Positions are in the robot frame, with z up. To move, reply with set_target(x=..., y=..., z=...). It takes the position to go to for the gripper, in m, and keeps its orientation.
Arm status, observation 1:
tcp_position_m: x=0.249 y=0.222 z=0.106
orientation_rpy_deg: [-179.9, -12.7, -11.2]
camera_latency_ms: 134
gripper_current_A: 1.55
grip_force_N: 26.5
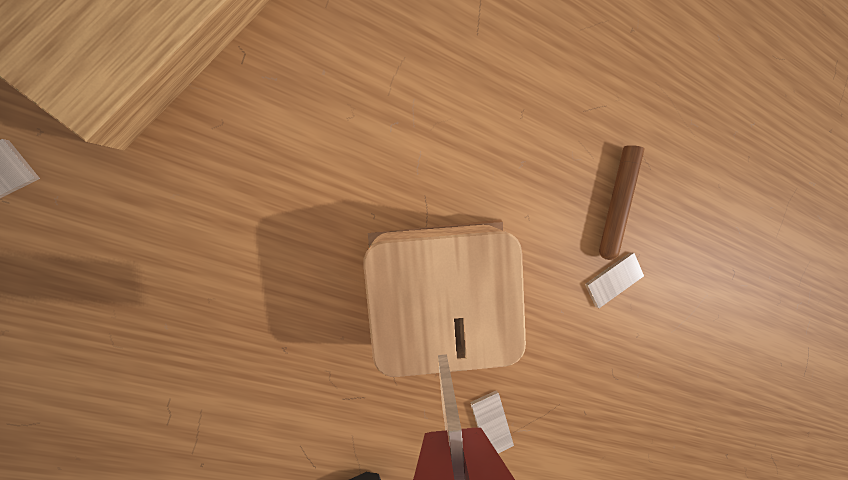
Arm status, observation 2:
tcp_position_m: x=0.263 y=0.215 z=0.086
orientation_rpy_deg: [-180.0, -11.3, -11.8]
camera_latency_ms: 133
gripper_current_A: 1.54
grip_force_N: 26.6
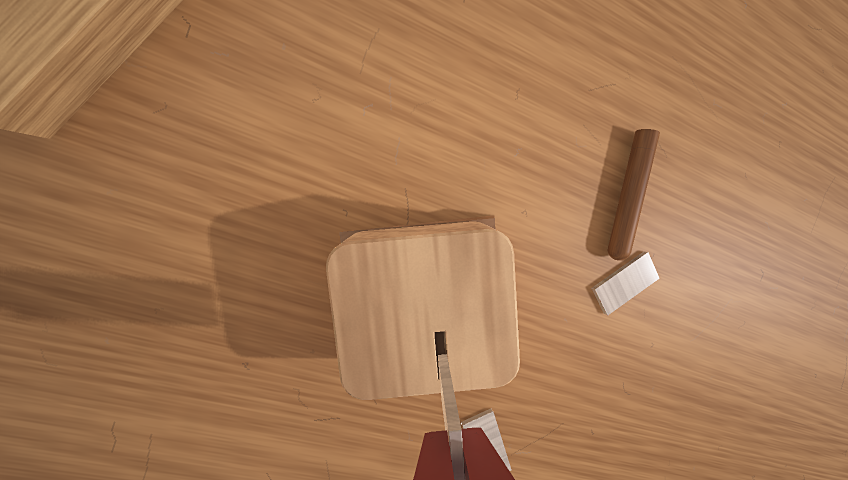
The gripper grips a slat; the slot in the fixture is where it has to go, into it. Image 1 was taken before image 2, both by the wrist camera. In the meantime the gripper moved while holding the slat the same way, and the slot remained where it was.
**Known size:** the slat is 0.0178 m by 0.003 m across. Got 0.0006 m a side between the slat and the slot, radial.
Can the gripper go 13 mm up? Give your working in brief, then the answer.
Now at x=0.263 y=0.215 z=0.086
Move by x=0.000 y=0.000 z=0.013
x: 0.263 + 0.000 = 0.263
y: 0.215 + 0.000 = 0.215
z: 0.086 + 0.013 = 0.099
Final answer: set_target(x=0.263, y=0.215, z=0.099)

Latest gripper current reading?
1.54 A
